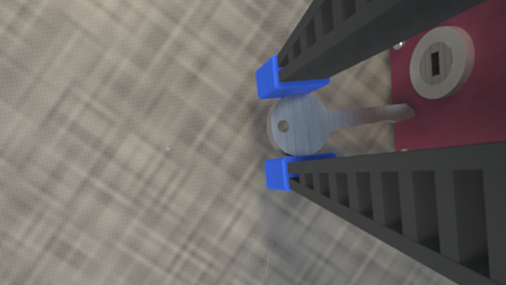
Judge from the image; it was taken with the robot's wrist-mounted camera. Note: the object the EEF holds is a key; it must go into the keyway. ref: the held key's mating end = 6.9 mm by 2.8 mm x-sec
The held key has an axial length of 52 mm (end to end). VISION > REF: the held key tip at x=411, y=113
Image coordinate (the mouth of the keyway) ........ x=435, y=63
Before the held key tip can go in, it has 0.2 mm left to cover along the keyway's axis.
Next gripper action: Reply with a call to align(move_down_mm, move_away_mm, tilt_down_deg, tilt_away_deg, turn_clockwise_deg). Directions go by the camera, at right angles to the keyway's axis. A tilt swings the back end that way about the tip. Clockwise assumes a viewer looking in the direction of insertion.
align(-15.3, -8.6, -1, 1, 2)
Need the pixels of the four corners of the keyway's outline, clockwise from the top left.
x=431, y=53, x=438, y=50, x=439, y=74, x=432, y=76
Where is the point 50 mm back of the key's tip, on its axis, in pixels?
x=274, y=127
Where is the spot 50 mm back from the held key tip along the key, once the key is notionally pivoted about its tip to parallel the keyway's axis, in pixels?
x=272, y=125
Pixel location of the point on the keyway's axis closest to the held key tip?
x=434, y=63
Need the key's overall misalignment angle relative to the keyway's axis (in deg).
2°
